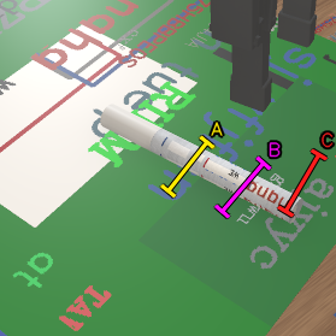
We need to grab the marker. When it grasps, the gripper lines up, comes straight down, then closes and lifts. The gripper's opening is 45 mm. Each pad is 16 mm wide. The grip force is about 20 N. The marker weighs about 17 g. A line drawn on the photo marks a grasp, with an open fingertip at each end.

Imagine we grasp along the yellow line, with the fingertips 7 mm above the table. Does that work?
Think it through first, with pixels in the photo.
Open fingertips: (168, 190) and (207, 142)
Way in: clear.
The fingers overlap it by 9 mm from their tips.
Width at the pads: 15 mm
Once gripped, the pads press on it head-on.
Weight: about 17 g
Center of mass: (196, 160), 2 mm horizontally from the middle of where it's gripped
The pads can hold that.
Answer: Yes.
